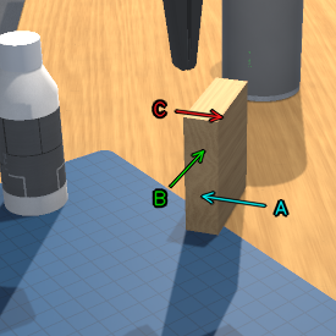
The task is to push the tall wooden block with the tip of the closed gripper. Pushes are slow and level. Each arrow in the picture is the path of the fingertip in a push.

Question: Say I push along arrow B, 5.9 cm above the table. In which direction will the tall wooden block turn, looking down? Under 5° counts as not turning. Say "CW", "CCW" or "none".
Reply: none
